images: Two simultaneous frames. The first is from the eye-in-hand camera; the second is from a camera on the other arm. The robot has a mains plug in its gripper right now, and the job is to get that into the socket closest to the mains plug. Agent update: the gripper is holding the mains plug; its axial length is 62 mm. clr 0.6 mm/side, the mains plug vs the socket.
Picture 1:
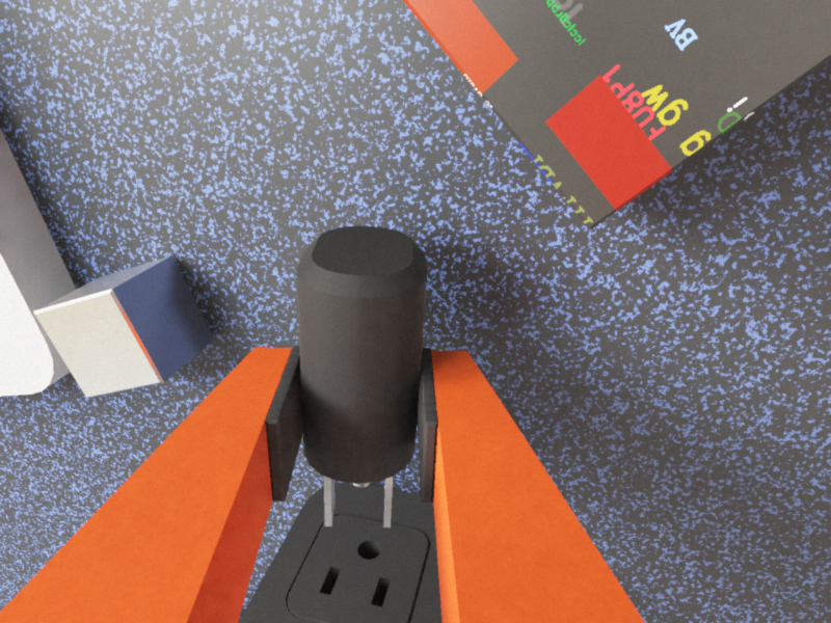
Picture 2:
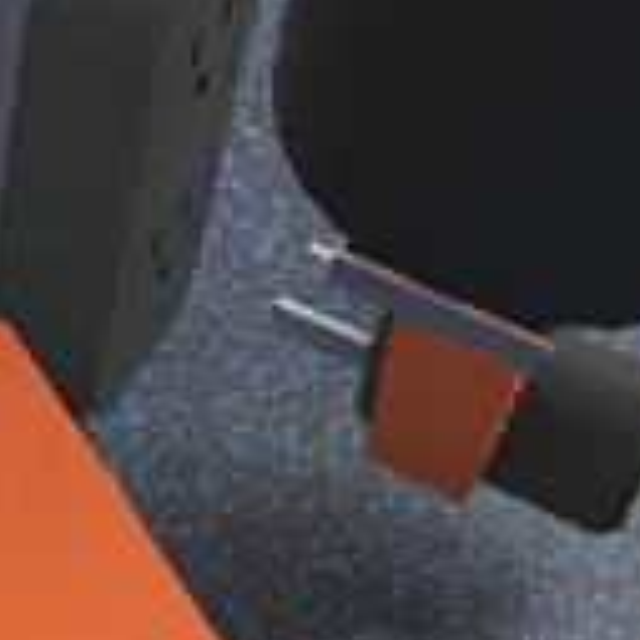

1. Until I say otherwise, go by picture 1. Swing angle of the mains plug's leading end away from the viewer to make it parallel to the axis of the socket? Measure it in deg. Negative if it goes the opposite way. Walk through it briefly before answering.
Leading end at (360, 499)
50 mm back along its center line: (363, 305)
If it were straight, that would be at (353, 304)
The difference has a component of 1.5 px toward the viewer
At about 2.23 px/mm, that's 1.5 / 2.23 = 0.7 mm
Its rear end leans asin(0.7 / 50) = 1° that way, so its leading end points away from the viewer
Answer: -1
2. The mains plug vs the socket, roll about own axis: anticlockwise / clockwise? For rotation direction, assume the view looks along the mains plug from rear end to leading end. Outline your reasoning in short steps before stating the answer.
Across its leading end, its midline runs from (329, 499) to (390, 500)
Matched to the socket, that would run from (331, 493) to (389, 506)
So it's rolled about 14° anticlockwise
Answer: anticlockwise
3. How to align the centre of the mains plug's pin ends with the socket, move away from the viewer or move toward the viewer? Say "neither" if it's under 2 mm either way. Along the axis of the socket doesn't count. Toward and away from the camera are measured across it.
neither
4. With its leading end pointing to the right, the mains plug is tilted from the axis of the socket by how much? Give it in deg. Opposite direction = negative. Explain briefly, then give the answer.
Leading end at (360, 499)
50 mm back along its center line: (363, 305)
If it were straight, that would be at (353, 304)
The difference has a component of 9.1 px to the right
At about 5.24 px/mm, that's 9.1 / 5.24 = 1.7 mm
Its rear end leans asin(1.7 / 50) = 2° that way, so its leading end points to the left
Answer: -2
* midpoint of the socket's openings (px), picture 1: (362, 568)
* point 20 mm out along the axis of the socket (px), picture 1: (360, 508)
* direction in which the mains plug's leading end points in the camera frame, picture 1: [-0.05, 0.89, 0.45]
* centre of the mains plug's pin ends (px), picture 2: (286, 301)
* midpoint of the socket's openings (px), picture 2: (166, 250)
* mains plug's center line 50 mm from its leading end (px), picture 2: (578, 430)
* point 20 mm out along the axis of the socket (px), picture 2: (273, 294)
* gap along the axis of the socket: 22.5 mm
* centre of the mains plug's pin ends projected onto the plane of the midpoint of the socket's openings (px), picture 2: (165, 250)
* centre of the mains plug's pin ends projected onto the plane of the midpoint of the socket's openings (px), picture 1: (362, 568)
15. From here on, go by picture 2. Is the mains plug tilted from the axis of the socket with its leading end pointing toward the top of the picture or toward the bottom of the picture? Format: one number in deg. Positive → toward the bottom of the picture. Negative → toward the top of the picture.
-1
